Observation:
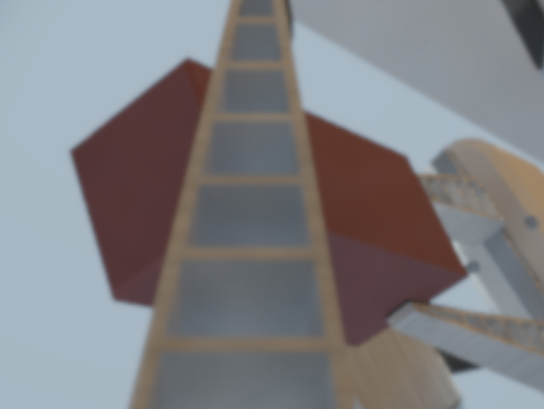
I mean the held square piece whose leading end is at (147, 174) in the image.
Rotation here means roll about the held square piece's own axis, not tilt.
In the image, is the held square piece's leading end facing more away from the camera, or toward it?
toward
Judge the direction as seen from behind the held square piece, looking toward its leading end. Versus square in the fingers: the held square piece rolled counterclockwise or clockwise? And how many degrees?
5 deg counterclockwise
